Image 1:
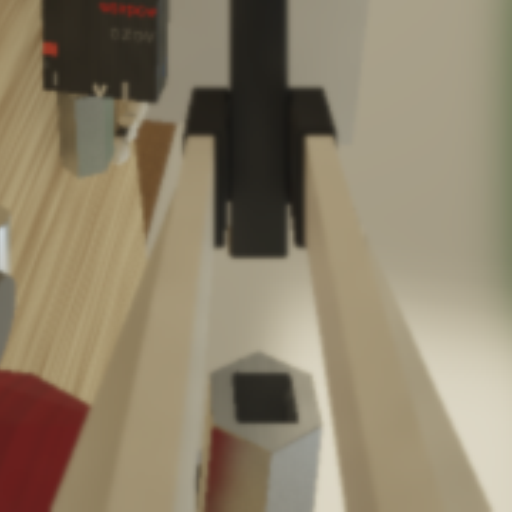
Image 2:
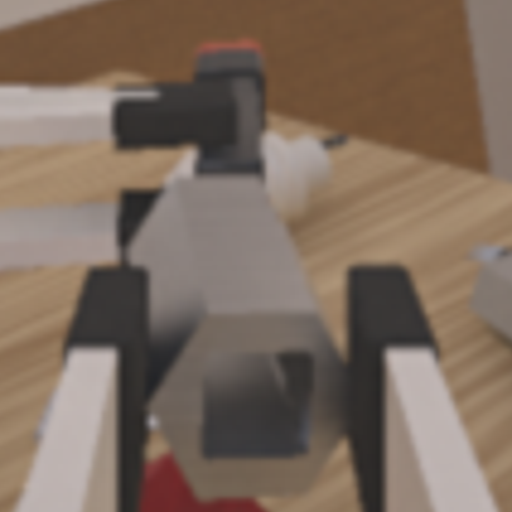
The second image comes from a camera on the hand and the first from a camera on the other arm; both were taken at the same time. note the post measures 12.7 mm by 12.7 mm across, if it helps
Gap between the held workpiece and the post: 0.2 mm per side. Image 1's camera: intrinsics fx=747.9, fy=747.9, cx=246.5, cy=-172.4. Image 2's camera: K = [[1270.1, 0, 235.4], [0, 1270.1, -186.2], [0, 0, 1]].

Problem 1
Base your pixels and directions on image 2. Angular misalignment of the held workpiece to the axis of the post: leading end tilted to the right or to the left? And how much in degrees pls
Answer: 7.4° left
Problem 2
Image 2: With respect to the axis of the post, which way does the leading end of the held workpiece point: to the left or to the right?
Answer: left
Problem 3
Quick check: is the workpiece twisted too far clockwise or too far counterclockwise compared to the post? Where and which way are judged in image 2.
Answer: clockwise
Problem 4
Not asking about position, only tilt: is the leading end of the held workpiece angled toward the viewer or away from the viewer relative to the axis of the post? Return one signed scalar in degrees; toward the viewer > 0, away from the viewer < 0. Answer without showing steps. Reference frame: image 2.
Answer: 4.7
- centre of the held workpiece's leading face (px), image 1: (264,397)
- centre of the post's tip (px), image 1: (258,246)
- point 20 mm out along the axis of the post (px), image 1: (258,342)
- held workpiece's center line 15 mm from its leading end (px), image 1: (257,464)
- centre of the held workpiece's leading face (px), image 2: (213,247)
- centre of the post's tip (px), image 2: (230,198)
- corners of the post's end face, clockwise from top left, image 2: (198,169), (260,166), (263,228), (201,231)
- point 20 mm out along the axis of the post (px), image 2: (231,235)
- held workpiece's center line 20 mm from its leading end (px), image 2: (230,307)
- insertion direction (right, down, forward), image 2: [-0.01, 0.01, 1.00]
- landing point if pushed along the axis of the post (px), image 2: (215,192)
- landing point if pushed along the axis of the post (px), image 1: (264,252)
